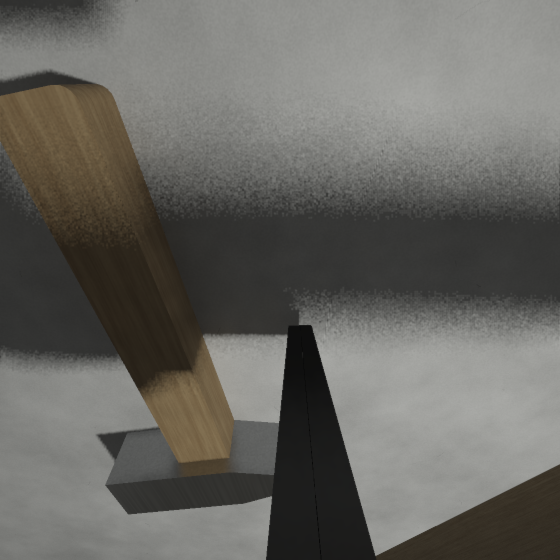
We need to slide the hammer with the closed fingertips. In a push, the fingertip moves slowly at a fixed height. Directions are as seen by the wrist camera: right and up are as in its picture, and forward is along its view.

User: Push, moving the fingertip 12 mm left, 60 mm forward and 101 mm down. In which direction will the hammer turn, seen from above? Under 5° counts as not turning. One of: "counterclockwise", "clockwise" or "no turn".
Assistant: clockwise

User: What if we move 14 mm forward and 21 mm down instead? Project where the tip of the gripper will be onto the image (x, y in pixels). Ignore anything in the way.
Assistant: [297, 372]

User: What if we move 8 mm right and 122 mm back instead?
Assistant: [433, 519]
